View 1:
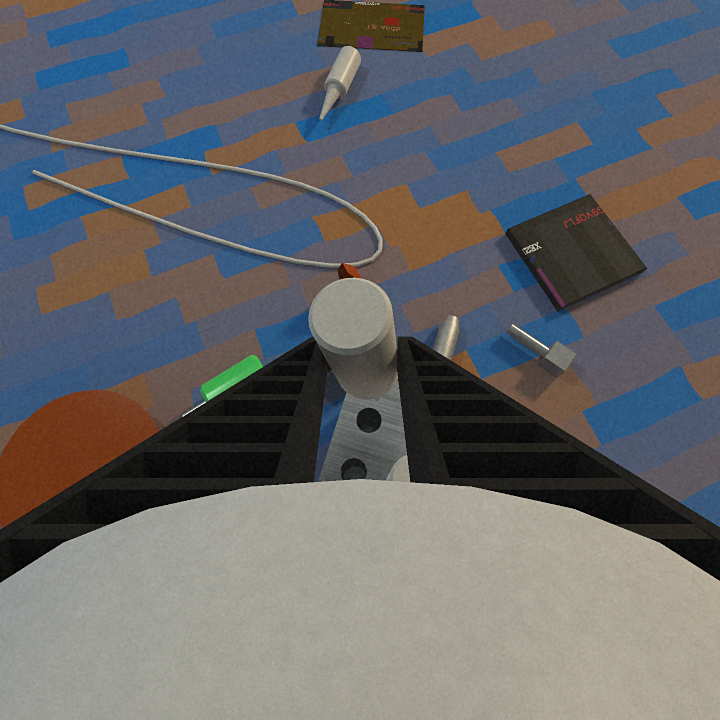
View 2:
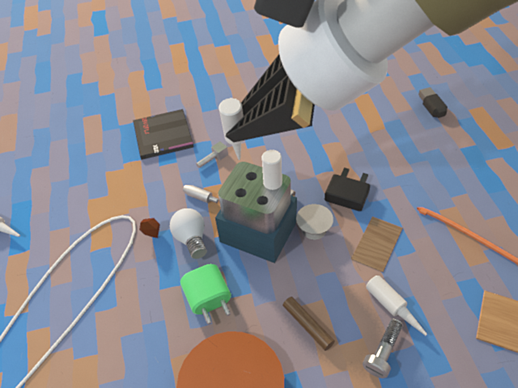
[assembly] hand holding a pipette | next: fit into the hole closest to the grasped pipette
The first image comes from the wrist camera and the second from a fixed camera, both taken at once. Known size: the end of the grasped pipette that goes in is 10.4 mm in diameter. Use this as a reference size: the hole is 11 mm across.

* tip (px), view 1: [376, 397]
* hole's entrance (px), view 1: [368, 420]
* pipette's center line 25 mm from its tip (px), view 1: [369, 375]
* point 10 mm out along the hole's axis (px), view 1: [369, 415]
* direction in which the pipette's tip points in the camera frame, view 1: [0.11, 0.34, 0.93]
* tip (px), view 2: [239, 158]
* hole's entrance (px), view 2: [240, 192]
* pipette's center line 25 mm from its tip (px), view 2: [236, 141]
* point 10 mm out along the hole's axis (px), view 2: [240, 186]
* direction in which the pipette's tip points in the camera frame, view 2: [0.07, 0.54, 0.84]
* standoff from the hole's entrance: 44.7 mm
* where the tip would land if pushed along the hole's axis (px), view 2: [242, 191]
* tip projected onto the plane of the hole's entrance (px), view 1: [373, 423]

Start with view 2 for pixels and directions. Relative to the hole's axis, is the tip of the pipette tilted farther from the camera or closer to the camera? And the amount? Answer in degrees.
6° farther

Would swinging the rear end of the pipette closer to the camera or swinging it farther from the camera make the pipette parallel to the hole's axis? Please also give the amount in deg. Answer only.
6° farther

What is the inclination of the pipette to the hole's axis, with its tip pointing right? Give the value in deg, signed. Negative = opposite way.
+2

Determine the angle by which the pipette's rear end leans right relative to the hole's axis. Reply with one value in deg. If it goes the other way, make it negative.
-2
